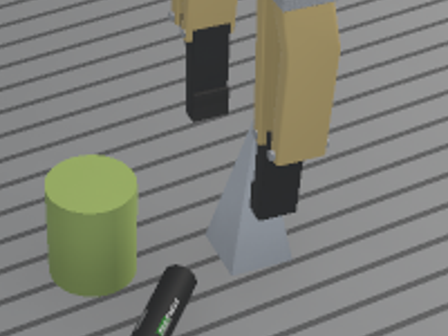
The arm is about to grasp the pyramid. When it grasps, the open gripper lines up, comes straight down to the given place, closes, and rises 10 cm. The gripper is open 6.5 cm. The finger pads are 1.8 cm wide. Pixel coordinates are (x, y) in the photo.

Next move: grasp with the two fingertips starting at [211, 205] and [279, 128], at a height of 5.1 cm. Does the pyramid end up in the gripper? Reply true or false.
true
